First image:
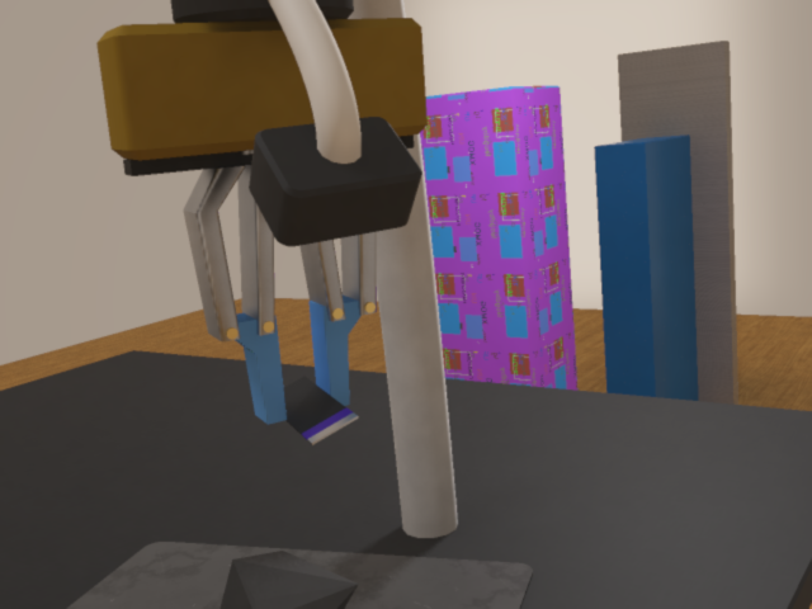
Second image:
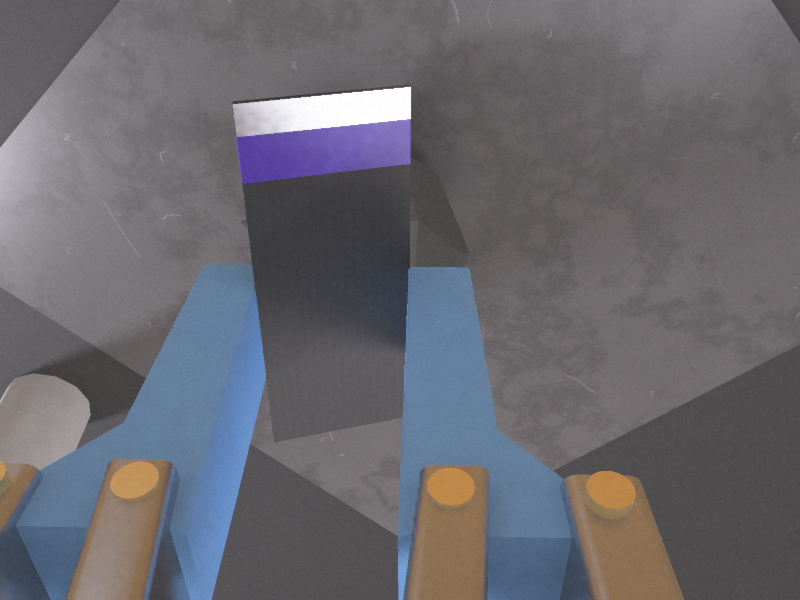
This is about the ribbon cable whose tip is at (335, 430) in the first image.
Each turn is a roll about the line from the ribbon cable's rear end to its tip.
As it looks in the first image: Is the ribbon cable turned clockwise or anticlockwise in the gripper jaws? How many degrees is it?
18° anticlockwise

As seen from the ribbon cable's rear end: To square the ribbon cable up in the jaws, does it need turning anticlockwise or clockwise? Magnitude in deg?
18° anticlockwise

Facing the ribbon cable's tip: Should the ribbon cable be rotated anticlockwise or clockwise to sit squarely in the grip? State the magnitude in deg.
18° clockwise

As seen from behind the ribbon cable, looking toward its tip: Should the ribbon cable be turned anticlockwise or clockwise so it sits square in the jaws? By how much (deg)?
18° anticlockwise
